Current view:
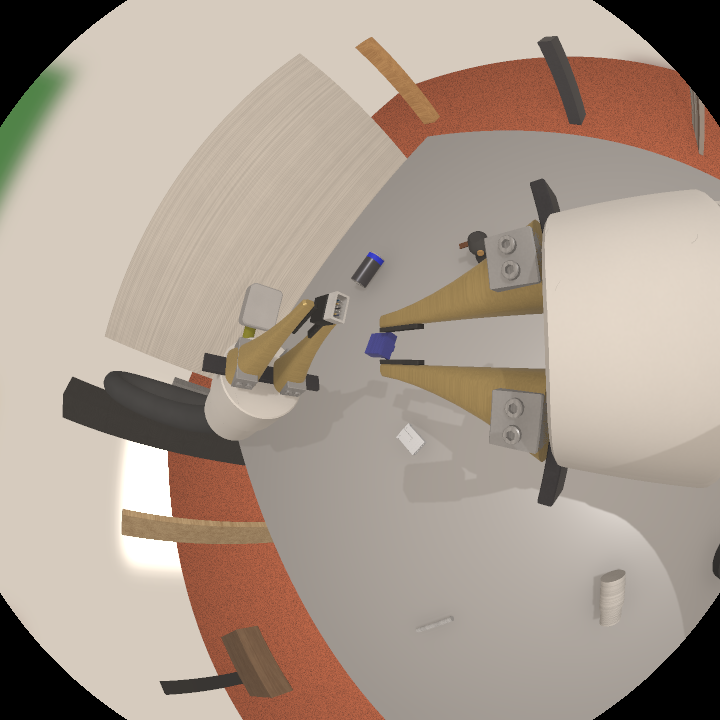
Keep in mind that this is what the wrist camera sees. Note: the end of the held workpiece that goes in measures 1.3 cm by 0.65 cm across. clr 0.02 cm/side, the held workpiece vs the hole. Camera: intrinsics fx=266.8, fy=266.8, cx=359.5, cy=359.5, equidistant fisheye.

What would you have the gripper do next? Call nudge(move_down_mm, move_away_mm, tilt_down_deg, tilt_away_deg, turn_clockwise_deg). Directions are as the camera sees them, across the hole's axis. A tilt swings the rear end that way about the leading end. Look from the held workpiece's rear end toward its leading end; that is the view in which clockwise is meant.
nudge(-23.3, -19.7, -1, 2, -11)
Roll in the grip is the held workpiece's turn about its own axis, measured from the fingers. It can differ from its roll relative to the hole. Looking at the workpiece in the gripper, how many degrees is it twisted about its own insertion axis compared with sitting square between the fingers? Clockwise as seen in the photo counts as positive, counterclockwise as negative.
25°
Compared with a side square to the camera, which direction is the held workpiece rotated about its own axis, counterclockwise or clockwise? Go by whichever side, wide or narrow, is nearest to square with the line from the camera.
Clockwise
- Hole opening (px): x=340, y=307
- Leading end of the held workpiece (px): x=371, y=345
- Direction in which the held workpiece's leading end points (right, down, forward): [-0.62, -0.04, 0.79]
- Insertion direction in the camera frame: [-0.65, -0.03, 0.76]
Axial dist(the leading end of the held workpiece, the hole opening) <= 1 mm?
Yes
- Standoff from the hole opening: 0 mm
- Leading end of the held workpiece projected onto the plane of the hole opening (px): x=371, y=345
